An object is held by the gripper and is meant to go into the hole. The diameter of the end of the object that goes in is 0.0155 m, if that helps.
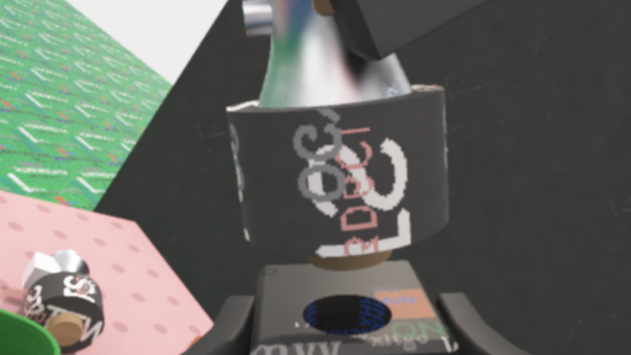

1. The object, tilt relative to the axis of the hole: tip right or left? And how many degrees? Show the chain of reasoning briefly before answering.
Tip at [349, 255]
30 mm back along its center line: [334, 87]
If it were straight, that would be at [350, 86]
The difference has a component of 16.6 px left
At about 6.02 px/mm, that's 16.6 / 6.02 = 2.8 mm
Its tail end leans asin(2.8 / 30) = 5° that way, so its tip points right
Final answer: 5° right
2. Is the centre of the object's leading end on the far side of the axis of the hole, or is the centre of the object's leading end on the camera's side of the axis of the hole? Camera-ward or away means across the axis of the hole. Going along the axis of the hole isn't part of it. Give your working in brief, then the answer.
Tip at [349, 255], hole at [347, 313]
Gap along the axis ≈ 10.3 mm
Pushed straight in, it lands at [349, 307]
Its miss has a component of 6.4 px away from the camera
Scale that way ≈ 2.43 px/mm
Offset = 6.4 / 2.43 = 2.6 mm
Final answer: Far side
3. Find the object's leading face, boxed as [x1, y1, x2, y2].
[309, 242, 390, 271]
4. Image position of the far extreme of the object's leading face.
[349, 242]
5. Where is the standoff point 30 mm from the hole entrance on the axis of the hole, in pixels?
[348, 151]
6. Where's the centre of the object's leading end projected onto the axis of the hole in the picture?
[347, 261]
